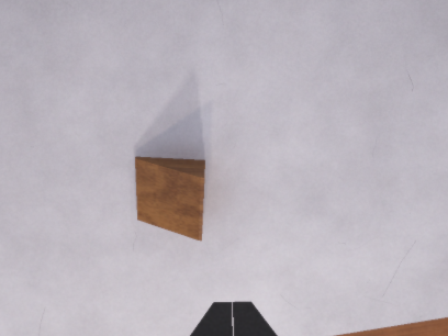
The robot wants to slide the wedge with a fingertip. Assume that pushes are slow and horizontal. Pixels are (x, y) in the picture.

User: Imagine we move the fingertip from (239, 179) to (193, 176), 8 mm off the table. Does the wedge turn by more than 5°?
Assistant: Yes
